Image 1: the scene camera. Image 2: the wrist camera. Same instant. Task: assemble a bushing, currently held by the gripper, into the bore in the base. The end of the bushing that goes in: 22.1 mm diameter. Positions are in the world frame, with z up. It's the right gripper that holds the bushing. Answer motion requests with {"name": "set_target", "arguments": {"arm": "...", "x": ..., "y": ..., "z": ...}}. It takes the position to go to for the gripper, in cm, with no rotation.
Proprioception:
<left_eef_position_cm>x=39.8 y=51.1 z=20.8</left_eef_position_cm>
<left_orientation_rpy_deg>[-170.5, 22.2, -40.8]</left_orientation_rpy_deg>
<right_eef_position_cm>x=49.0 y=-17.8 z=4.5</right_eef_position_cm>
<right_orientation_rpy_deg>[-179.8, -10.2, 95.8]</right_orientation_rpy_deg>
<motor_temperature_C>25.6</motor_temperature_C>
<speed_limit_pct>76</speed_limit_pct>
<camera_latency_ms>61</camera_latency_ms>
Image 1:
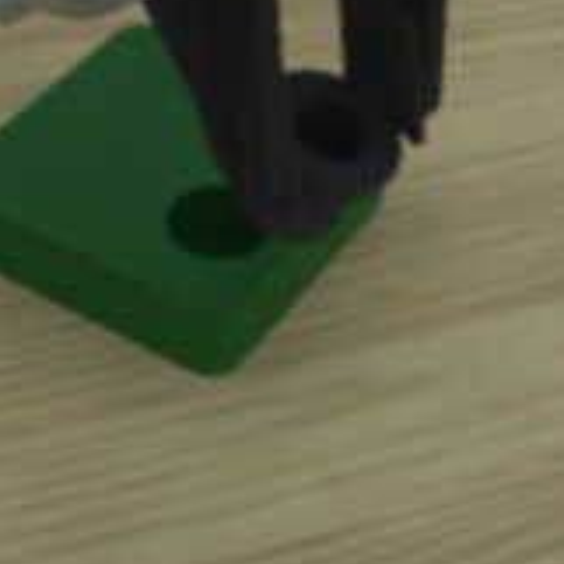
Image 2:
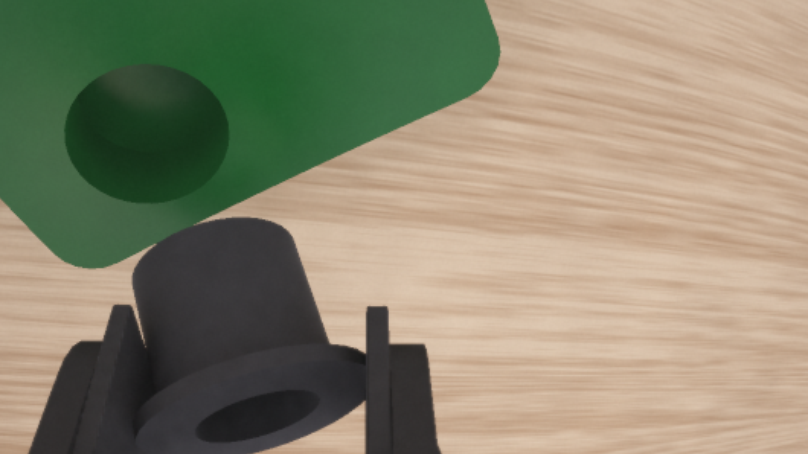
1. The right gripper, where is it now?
x=49.0 y=-17.8 z=4.5
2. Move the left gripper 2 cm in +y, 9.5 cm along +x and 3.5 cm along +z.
{"name": "set_target", "arguments": {"arm": "left", "x": 49.3, "y": 53.1, "z": 24.3}}
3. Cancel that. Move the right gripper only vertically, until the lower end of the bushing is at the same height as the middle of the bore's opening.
{"name": "set_target", "arguments": {"arm": "right", "x": 49.0, "y": -17.8, "z": 3.2}}
